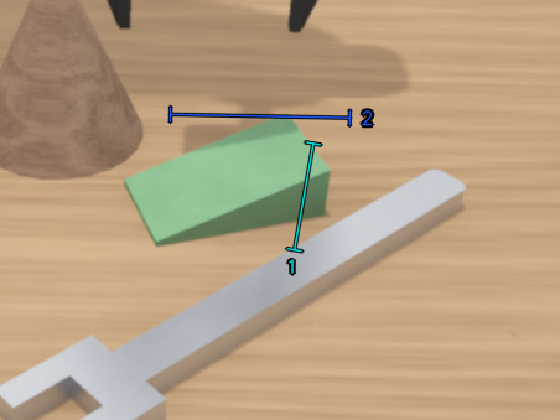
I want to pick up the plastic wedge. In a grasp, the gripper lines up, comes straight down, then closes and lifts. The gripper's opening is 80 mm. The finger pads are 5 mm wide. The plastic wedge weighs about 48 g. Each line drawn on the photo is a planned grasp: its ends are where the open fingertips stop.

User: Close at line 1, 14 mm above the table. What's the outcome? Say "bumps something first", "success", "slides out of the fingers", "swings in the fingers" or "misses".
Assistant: slides out of the fingers
